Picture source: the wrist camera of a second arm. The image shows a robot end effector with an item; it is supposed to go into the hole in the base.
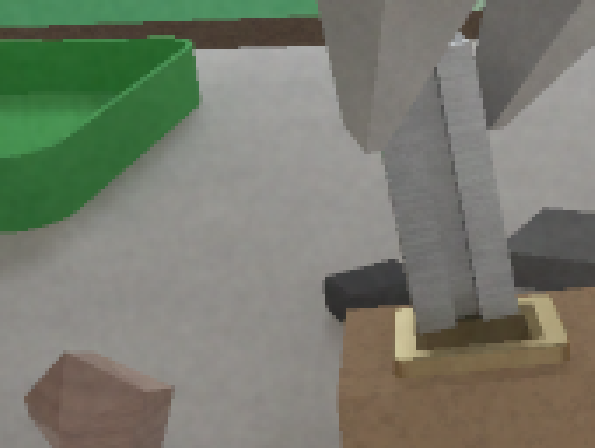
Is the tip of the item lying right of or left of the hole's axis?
Left
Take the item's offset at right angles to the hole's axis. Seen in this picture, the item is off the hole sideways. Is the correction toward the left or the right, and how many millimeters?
Toward the right, 2.4 mm
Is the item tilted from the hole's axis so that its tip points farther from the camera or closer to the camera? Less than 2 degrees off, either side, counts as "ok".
ok
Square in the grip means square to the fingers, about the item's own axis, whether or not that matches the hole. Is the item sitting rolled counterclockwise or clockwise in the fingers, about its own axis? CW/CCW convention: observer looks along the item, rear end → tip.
Clockwise
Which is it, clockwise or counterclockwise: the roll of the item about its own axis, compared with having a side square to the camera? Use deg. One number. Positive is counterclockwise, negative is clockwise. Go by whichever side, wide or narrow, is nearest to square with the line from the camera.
+3.6
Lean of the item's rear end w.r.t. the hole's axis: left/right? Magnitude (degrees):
Left, 5.7 degrees
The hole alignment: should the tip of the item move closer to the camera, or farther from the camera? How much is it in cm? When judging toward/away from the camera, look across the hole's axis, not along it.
Can't tell exactly from this view: somewhere between 0.90 cm closer and 0.10 cm farther. A closer look or another angle would help.
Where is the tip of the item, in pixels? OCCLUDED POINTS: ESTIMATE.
(464, 309)
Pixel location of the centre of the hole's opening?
(477, 325)
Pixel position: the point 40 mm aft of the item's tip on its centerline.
(428, 118)
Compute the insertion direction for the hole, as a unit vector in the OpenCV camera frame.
[0.05, 0.97, 0.23]
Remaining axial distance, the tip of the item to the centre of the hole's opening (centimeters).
0.12 cm
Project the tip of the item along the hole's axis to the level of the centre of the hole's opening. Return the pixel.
(464, 315)
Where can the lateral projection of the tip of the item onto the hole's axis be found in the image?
(477, 319)
